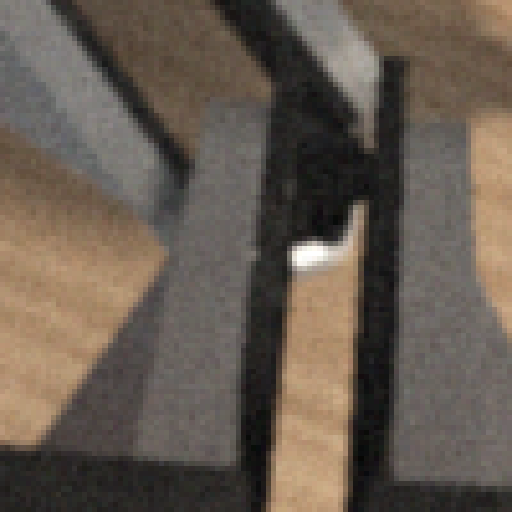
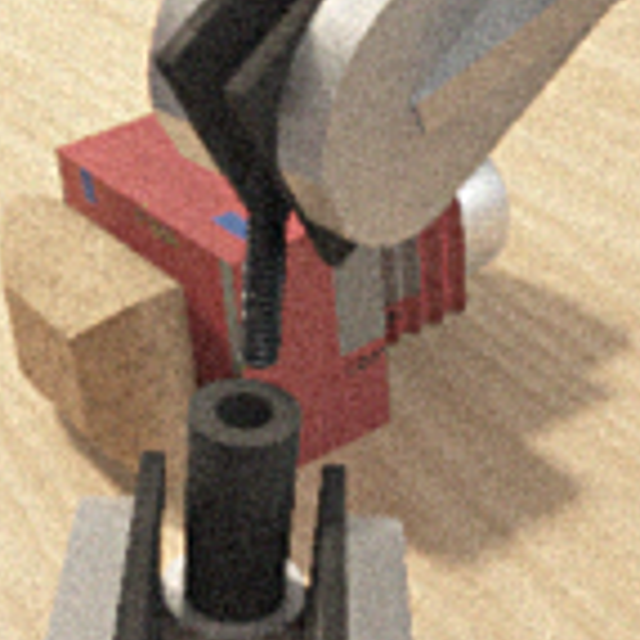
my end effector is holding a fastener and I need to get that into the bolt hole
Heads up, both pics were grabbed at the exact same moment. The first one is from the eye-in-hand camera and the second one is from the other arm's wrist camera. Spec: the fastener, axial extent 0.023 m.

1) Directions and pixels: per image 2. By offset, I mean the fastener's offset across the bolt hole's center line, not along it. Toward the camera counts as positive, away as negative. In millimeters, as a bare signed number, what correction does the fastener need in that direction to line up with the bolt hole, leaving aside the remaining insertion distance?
5.3
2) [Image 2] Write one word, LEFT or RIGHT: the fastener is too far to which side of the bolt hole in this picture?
RIGHT
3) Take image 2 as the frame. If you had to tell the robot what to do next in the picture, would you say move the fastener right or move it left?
I'd say move it left.
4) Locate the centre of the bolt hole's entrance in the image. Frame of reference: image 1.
[292, 164]
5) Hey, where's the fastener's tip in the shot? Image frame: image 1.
[329, 228]
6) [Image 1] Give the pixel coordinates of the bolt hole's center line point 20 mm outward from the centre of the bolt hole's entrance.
[289, 103]
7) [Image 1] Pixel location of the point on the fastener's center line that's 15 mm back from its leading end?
[332, 192]
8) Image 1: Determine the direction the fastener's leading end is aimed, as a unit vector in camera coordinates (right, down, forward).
[-0.05, 0.33, 0.94]
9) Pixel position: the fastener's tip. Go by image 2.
[258, 358]
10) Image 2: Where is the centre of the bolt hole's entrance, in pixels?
[244, 411]
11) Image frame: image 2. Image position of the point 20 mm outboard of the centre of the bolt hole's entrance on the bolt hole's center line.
[261, 135]
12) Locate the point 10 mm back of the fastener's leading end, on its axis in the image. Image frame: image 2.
[267, 230]
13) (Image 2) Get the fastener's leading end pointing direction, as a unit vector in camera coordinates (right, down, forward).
[-0.06, 0.85, 0.52]
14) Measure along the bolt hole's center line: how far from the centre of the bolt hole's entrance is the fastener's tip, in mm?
0.6 mm
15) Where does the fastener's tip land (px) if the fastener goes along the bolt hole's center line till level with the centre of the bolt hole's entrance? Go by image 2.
[258, 366]
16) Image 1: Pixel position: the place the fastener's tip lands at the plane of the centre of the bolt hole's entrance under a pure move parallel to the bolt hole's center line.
[329, 229]
